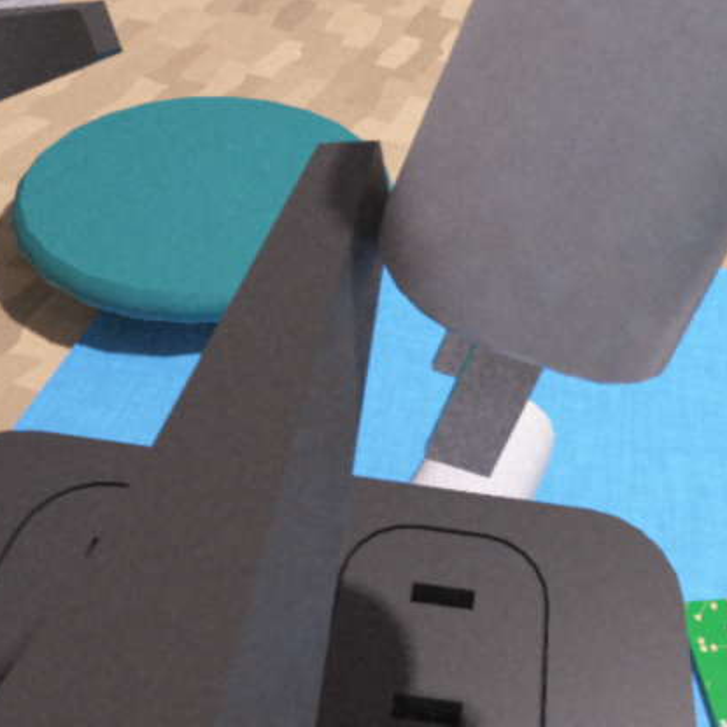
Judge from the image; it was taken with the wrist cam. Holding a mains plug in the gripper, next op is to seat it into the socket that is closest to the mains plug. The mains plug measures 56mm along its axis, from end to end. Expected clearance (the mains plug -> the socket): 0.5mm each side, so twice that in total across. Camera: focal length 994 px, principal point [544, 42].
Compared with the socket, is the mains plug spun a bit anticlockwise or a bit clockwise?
anticlockwise
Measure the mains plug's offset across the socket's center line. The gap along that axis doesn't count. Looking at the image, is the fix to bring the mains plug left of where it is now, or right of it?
The fix is to bring it right.
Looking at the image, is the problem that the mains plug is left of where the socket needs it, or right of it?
It's left of it.
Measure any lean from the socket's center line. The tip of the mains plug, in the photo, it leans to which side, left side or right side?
left
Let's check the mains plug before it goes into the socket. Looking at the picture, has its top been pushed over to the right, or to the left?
Right
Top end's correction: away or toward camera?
toward
